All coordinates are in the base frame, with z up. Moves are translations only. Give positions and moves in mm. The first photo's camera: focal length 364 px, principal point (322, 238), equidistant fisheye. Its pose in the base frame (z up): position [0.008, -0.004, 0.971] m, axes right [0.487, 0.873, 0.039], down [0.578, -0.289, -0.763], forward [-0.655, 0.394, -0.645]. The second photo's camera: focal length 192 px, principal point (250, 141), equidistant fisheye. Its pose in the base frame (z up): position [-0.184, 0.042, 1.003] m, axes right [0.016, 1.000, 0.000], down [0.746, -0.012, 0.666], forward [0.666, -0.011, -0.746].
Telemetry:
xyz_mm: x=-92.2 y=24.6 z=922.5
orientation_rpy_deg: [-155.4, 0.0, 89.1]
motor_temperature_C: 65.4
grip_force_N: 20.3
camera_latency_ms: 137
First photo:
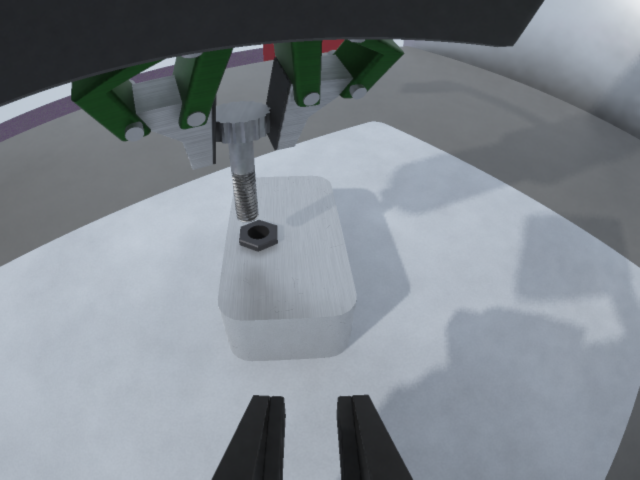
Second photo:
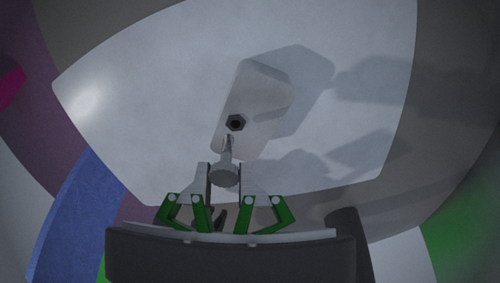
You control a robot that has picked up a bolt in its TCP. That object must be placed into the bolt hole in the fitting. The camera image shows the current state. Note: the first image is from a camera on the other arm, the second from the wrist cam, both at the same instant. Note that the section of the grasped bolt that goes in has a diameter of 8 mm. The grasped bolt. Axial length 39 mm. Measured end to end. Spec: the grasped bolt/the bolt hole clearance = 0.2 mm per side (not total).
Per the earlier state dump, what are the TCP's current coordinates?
x=-92.2 y=24.6 z=922.5
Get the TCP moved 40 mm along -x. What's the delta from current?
x=-40.0 y=0.0 z=0.0
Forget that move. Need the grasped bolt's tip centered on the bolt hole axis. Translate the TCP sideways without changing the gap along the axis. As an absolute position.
x=-95.8 y=29.1 z=922.5
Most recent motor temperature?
65.4 C
